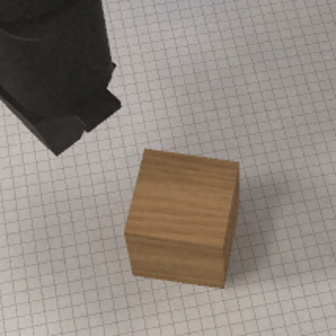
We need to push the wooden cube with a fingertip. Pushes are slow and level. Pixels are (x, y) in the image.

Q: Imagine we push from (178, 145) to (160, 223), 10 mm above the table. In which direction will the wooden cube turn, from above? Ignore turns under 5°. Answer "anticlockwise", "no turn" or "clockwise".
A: anticlockwise
